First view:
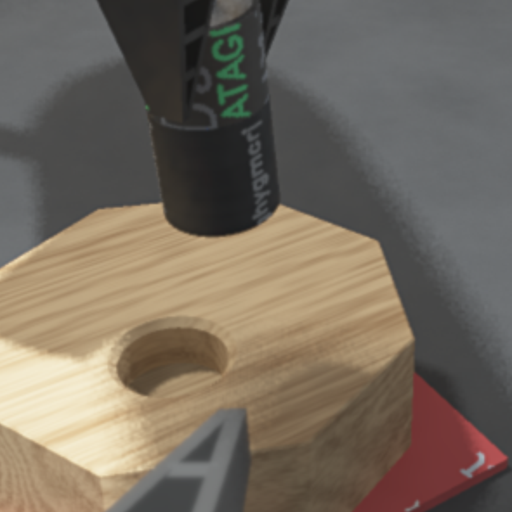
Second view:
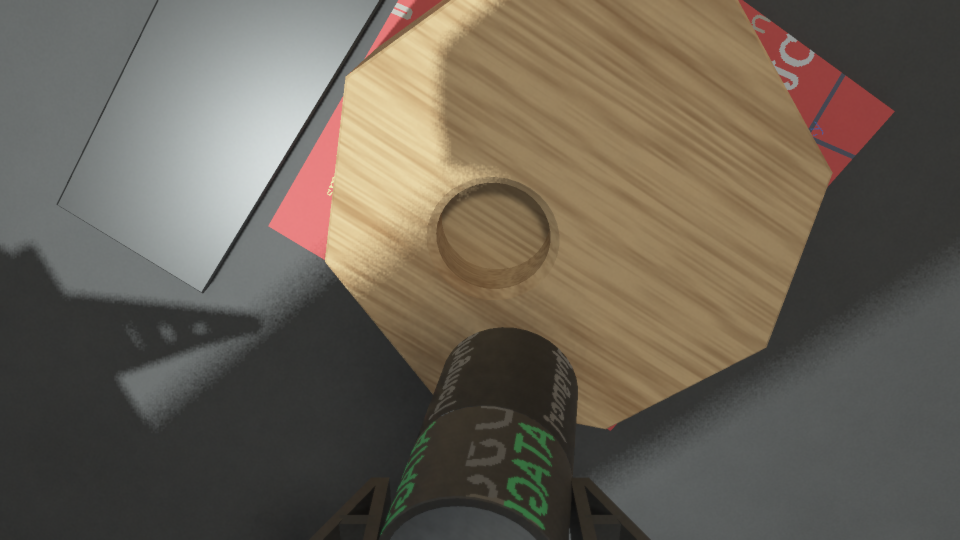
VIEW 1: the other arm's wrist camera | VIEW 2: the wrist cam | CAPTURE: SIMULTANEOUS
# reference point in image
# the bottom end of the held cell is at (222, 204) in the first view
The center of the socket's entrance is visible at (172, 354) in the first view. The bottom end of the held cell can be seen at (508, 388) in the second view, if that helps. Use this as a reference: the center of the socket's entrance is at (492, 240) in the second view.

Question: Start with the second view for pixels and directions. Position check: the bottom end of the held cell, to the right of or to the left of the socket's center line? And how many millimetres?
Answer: right, 6.6 mm
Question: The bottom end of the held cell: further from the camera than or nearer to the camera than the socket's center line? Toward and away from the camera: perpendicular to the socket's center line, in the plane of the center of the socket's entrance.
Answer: further
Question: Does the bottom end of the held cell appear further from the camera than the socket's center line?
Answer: yes
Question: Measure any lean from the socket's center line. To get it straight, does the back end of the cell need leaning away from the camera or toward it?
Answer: Away from the camera
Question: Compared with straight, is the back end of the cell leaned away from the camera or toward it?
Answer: Toward the camera
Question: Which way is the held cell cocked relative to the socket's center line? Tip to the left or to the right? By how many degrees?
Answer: right, 4°
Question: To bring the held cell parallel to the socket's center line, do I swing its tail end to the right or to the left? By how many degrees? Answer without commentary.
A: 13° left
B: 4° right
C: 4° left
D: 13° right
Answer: B
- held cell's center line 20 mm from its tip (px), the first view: (212, 128)
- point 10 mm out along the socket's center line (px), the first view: (170, 321)
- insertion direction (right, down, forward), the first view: [-0.04, 0.89, 0.46]
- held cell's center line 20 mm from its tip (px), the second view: (495, 449)
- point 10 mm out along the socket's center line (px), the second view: (490, 258)
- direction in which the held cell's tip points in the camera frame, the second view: [0.14, -0.38, 0.92]
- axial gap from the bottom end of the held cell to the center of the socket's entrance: 42.6 mm
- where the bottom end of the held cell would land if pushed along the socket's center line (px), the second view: (515, 290)
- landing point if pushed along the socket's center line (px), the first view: (230, 354)
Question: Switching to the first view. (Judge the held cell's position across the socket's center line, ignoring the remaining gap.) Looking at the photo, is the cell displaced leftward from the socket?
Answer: No
